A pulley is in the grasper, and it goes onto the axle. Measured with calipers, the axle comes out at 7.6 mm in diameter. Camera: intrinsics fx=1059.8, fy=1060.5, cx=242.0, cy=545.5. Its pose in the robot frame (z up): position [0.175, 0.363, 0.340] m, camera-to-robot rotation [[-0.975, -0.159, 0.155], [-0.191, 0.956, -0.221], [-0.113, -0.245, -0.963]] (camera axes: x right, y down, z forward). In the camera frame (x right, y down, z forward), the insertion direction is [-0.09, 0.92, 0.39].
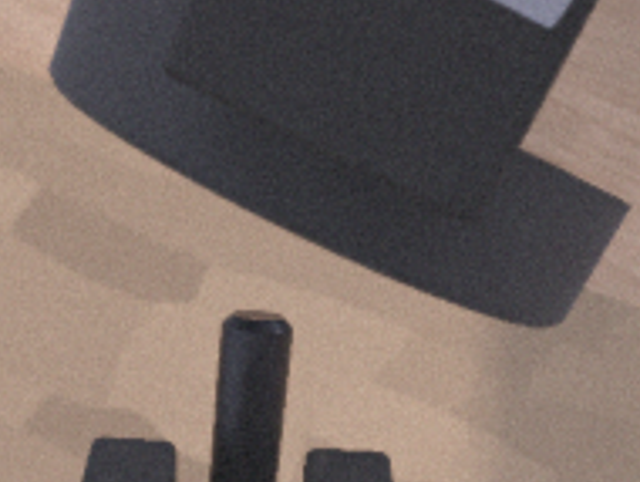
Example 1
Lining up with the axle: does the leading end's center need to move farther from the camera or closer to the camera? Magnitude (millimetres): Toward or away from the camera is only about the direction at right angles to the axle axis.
Farther, 1 mm
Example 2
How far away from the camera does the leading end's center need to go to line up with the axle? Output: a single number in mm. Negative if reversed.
1
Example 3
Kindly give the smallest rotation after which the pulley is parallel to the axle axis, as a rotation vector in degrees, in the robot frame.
[-1, 12, 16]
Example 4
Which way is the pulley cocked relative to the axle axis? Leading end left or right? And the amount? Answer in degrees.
Left, 19.4 degrees
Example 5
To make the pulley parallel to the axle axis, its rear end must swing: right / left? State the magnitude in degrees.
Left, 19.4 degrees
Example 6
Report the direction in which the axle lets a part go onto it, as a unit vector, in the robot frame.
[0.00, 0.81, -0.59]
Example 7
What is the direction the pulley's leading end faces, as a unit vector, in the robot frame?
[0.33, 0.77, -0.55]
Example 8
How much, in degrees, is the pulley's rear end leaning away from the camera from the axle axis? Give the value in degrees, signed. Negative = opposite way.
-2.3
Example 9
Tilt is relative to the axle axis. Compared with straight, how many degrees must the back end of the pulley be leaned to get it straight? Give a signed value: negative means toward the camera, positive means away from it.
+2.3°
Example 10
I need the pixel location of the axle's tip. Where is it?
x=258, y=315
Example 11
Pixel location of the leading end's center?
x=310, y=198
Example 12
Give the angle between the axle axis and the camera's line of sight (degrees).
79.2 degrees
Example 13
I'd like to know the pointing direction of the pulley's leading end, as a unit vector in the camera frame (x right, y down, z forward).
[-0.41, 0.81, 0.41]
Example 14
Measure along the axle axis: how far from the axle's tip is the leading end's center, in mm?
12 mm
